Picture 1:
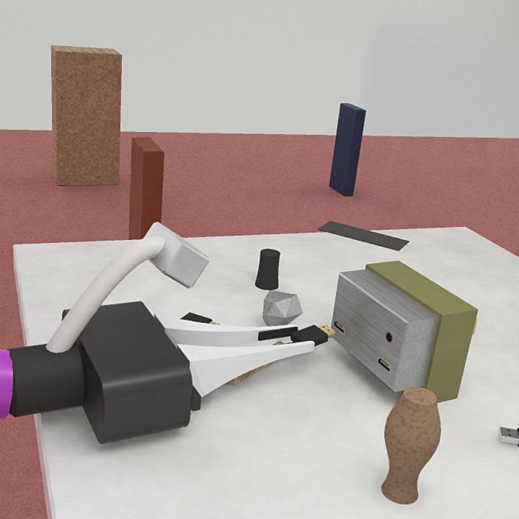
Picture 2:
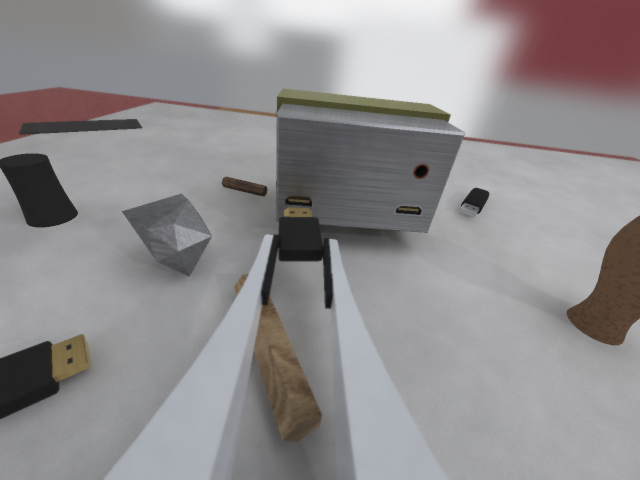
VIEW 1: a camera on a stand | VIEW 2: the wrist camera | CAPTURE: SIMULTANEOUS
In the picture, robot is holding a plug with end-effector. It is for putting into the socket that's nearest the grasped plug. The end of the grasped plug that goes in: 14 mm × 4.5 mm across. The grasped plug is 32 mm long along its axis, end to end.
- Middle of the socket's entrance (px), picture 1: [339, 326]
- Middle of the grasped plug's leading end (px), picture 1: [330, 329]
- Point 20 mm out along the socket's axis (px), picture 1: [317, 330]
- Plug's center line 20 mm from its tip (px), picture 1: [309, 337]
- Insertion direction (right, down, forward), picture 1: [0.89, -0.09, 0.45]
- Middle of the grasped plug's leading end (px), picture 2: [297, 210]
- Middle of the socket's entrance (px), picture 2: [298, 201]
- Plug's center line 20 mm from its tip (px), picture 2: [299, 237]
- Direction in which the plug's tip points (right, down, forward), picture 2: [-0.10, -0.68, 0.72]
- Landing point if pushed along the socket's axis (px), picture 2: [298, 203]
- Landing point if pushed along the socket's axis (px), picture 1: [339, 328]

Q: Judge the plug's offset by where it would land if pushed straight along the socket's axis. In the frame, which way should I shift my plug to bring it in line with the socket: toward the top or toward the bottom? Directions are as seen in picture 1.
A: top

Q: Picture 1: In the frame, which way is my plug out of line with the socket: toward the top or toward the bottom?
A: bottom

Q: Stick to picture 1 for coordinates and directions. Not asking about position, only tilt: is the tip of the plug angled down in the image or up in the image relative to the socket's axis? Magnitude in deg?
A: Up, 10 degrees

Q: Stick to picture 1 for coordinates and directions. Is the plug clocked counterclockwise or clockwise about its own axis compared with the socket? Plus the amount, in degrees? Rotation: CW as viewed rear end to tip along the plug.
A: 0 degrees

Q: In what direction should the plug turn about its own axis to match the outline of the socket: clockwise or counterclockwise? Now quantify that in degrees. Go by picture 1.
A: 0 degrees

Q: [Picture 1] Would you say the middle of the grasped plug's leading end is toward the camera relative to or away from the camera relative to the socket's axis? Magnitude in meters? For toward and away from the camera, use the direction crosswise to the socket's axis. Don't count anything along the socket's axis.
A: Away, 0.0006 m

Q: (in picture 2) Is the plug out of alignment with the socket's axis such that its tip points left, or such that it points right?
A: Left

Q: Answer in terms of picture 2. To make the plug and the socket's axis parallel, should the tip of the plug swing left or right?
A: Right
